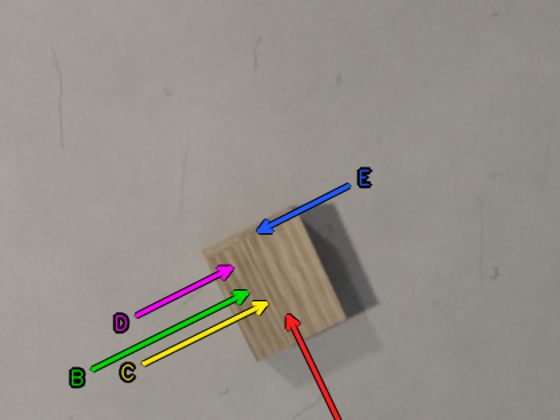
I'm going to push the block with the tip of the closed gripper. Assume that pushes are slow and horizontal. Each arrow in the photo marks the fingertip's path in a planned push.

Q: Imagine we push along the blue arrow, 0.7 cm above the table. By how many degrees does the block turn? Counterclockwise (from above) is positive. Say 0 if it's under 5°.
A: 36
